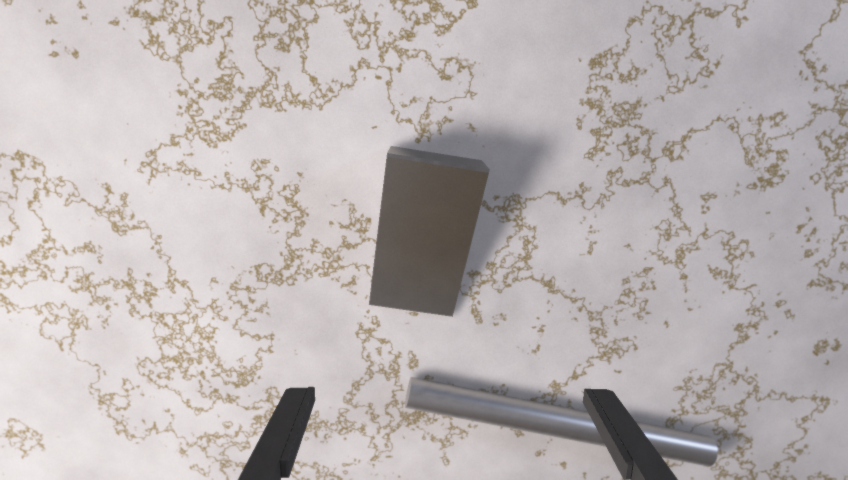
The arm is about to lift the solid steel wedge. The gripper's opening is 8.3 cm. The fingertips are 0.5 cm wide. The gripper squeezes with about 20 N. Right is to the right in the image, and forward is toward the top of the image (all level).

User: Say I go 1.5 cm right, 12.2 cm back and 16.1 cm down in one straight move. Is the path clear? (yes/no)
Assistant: no
